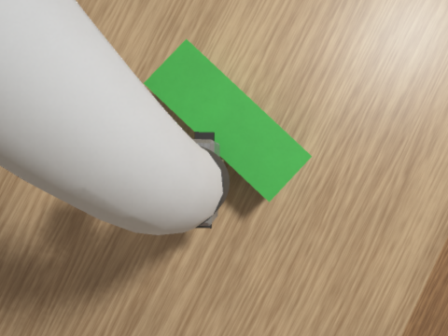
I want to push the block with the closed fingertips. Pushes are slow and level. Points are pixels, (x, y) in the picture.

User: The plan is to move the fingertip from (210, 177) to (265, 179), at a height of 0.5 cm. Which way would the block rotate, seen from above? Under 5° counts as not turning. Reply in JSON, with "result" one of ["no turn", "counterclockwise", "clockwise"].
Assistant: {"result": "counterclockwise"}
